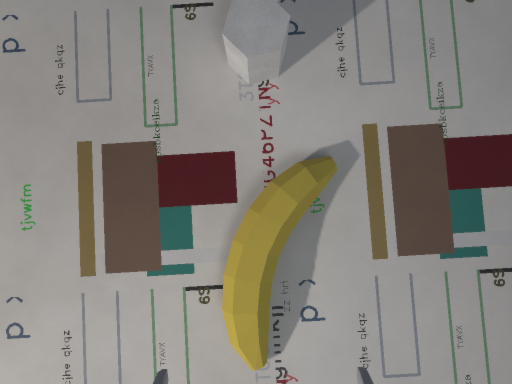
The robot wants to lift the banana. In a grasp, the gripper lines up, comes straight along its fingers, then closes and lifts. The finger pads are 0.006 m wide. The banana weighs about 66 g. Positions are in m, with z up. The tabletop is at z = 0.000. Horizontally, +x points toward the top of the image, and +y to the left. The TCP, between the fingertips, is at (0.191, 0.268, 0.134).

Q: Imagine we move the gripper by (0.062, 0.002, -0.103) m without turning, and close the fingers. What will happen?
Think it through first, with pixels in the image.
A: Open fingertips: (205, 199) and (308, 197)
Their height above the table: 0.032 m
Way in: clear.
Between the pads: nothing. They close 0.005 m short of it.
Answer: The fingers miss it, and close on air.
